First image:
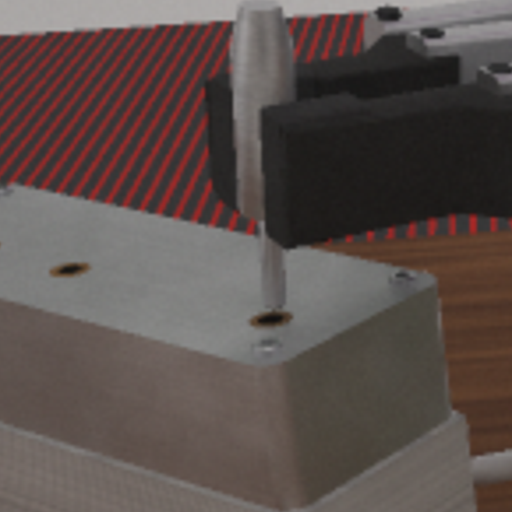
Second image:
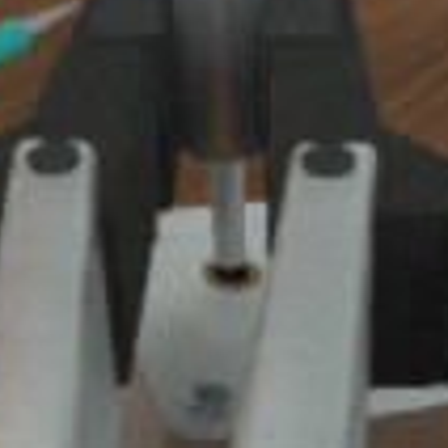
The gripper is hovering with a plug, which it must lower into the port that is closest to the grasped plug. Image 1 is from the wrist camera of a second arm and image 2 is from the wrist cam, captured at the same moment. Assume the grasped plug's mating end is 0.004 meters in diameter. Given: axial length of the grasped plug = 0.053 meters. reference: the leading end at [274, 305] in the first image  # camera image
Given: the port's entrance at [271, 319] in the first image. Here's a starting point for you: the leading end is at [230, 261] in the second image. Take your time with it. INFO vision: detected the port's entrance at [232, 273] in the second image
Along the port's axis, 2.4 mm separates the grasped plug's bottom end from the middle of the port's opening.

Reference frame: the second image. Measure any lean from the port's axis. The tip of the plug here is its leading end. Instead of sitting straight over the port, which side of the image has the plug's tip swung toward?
Right
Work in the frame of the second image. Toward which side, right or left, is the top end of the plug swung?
left
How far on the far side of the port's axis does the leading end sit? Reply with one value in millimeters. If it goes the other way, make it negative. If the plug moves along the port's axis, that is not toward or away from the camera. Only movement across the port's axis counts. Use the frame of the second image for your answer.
-1
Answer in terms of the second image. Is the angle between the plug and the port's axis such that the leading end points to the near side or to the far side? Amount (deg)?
Far side, 3.3°
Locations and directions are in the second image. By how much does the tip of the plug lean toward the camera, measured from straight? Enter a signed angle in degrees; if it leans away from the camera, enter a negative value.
-3.3°
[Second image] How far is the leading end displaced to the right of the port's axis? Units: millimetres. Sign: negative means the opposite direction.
0
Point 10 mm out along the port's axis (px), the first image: [262, 266]
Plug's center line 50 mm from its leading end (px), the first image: [260, 24]
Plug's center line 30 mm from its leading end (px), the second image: [220, 49]
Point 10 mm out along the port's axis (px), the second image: [238, 207]
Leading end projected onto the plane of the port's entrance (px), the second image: [228, 277]
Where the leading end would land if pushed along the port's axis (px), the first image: [276, 318]
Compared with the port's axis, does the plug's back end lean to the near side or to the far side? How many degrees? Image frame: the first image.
Near side, 4.4°
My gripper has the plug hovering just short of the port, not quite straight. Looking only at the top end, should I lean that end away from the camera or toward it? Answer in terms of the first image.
Away from the camera.
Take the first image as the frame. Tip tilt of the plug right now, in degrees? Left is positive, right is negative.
+5.4°
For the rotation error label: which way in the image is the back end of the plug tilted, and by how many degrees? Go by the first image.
Right, 5.4°
